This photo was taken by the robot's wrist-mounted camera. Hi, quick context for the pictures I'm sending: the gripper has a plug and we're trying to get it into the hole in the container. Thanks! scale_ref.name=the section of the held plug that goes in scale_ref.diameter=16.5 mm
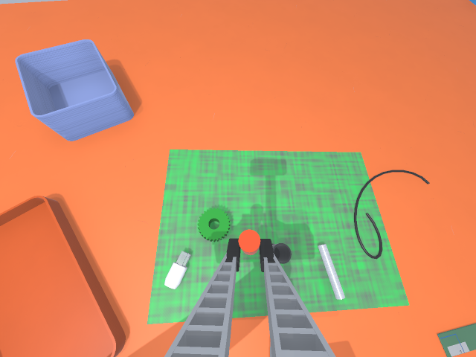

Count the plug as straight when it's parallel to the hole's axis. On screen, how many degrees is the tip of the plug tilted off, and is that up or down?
7°, down
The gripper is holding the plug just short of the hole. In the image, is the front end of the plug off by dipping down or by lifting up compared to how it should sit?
down
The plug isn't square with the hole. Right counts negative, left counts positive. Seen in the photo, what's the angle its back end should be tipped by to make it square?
-9°
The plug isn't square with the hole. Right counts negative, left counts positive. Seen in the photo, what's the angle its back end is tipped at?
9°
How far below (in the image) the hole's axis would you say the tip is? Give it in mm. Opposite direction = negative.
-4.4
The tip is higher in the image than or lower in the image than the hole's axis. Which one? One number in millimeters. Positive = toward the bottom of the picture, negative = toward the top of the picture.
-4.4
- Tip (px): [250, 248]
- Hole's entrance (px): [282, 253]
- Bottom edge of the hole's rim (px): [282, 262]
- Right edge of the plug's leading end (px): [257, 248]
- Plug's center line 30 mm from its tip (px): [249, 242]
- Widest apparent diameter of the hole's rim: 18 px
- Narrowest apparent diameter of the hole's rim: 16 px
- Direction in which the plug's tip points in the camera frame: [0.06, 0.48, 0.87]
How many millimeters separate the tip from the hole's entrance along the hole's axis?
Can't tell exactly at this size: probably 0 to 16 mm. A closer look would settle it.
